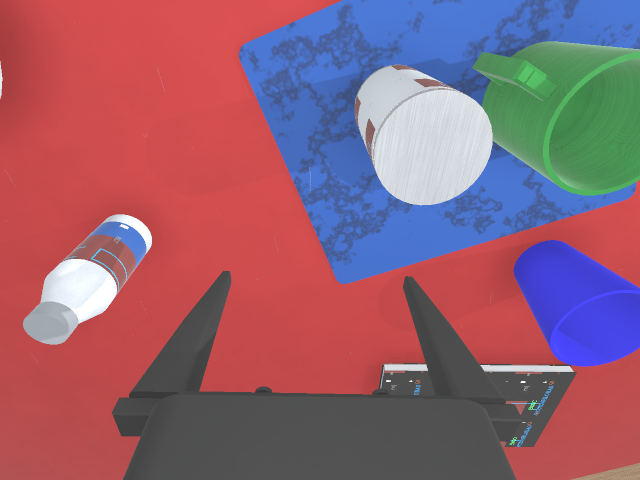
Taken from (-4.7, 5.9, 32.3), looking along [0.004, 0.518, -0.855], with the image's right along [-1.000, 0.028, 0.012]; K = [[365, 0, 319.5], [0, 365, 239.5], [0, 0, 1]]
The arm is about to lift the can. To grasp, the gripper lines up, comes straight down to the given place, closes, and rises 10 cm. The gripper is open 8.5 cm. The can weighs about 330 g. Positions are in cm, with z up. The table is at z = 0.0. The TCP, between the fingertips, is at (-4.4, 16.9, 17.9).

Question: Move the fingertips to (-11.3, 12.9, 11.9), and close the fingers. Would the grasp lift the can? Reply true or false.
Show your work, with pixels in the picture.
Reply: Open fingertips: (360, 152) and (506, 158)
Their height above the table: 11.9 cm
Way in: clear.
The fingers overlap it by 0.3 cm from their tips.
Width at the pads: 6.5 cm
Once gripped, the pads press on it head-on.
Weight: about 330 g
Center of mass: (408, 125), 0.4 cm horizontally from the middle of where it's gripped
The pads can hold that.
Answer: true

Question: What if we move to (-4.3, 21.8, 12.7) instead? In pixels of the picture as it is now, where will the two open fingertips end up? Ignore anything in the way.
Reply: (254, 288) and (379, 291)

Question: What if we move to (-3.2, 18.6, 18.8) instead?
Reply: (207, 316) and (379, 320)

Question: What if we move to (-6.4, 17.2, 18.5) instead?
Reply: (270, 288) and (446, 293)

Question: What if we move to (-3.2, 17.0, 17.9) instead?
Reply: (205, 280) and (377, 284)

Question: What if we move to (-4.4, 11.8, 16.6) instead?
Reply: (219, 166) and (407, 174)

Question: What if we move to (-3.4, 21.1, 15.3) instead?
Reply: (232, 306) and (371, 309)

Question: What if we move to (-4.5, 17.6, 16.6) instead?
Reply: (238, 272) and (397, 277)

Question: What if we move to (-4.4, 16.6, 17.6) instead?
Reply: (231, 267) and (403, 273)
